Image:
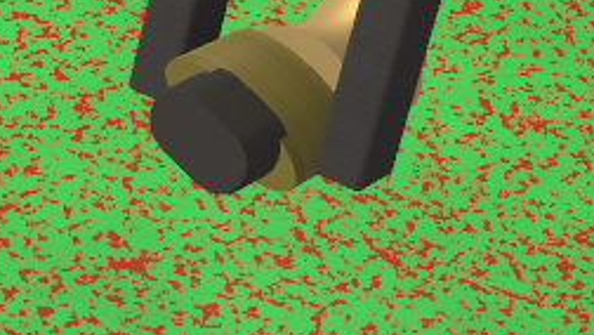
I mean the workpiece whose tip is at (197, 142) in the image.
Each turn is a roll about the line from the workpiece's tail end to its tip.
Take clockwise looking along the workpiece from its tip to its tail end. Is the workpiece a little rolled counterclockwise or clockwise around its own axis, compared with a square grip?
Clockwise

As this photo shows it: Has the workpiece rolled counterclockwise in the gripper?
No
